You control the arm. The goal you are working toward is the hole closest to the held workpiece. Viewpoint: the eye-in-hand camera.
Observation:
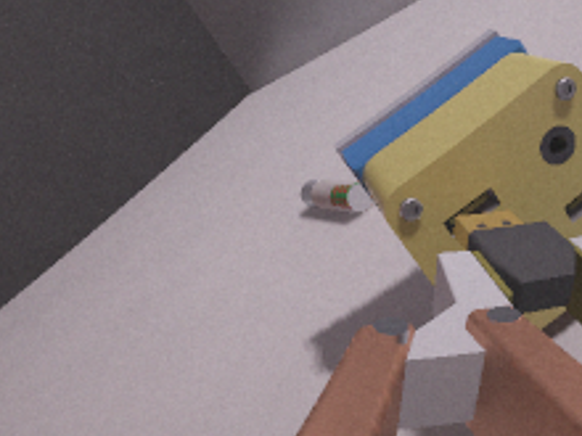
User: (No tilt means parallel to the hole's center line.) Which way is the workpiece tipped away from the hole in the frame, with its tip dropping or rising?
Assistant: rising
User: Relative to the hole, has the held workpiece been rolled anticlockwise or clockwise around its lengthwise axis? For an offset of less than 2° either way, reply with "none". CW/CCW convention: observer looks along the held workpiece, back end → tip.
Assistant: clockwise
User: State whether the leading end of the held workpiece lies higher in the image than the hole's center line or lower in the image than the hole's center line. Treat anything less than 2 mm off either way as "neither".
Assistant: neither
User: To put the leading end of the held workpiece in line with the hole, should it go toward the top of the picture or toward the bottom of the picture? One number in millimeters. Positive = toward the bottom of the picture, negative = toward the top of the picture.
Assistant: 0
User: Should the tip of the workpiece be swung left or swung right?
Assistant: It should be swung right.
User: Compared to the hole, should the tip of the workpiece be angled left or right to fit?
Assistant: Right.
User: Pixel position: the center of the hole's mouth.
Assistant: (472, 213)
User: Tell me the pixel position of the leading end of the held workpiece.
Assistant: (481, 222)
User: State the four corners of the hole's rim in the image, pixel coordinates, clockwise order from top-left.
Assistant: (442, 222), (490, 186), (501, 203), (454, 239)
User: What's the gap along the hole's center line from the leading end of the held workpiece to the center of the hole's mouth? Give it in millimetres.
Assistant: 6 mm
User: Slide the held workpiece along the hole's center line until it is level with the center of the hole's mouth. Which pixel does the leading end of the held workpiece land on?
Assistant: (472, 213)
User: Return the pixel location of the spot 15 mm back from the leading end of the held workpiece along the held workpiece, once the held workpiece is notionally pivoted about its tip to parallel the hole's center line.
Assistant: (508, 249)
